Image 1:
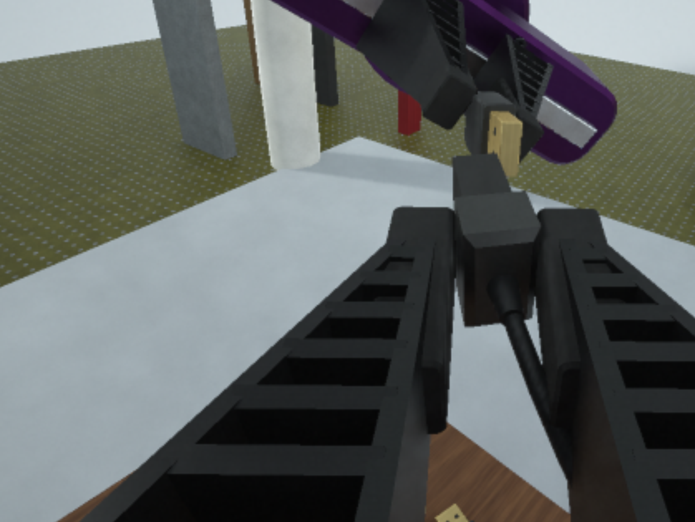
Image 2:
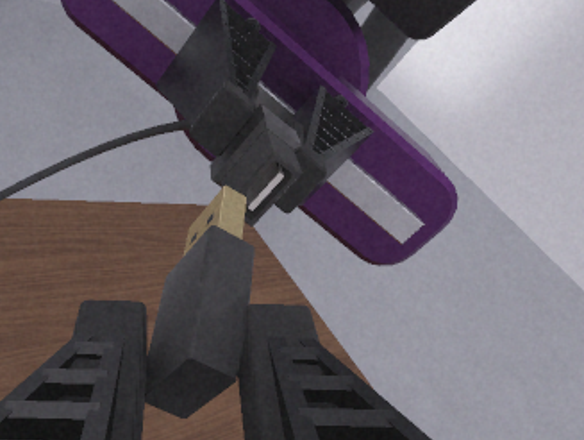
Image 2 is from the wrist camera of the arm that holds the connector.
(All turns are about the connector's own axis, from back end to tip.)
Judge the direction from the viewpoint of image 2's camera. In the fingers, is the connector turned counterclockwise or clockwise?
clockwise

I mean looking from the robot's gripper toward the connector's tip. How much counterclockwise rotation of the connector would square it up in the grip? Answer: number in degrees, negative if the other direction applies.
+28

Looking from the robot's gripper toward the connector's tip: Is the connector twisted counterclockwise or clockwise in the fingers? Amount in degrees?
clockwise, 28°

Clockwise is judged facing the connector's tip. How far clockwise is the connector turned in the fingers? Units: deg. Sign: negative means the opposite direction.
-28
